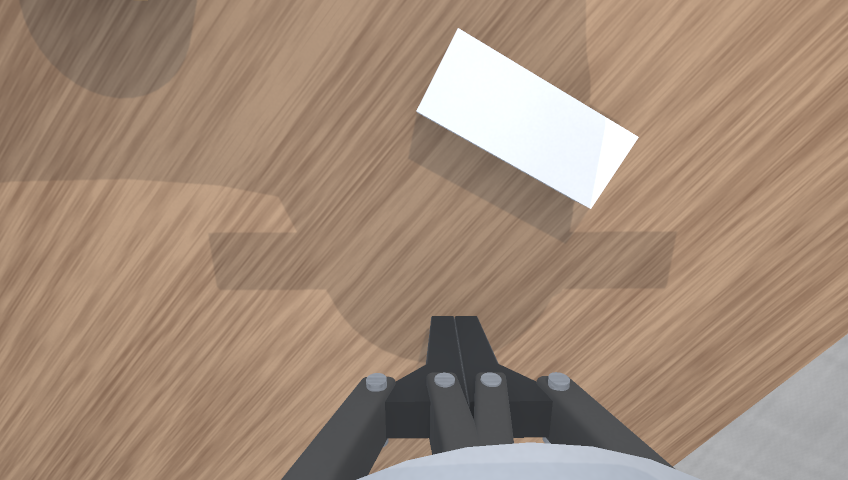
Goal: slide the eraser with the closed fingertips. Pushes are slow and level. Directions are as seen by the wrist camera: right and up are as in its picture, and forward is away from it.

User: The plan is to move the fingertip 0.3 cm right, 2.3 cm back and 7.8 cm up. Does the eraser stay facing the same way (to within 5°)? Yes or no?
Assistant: No
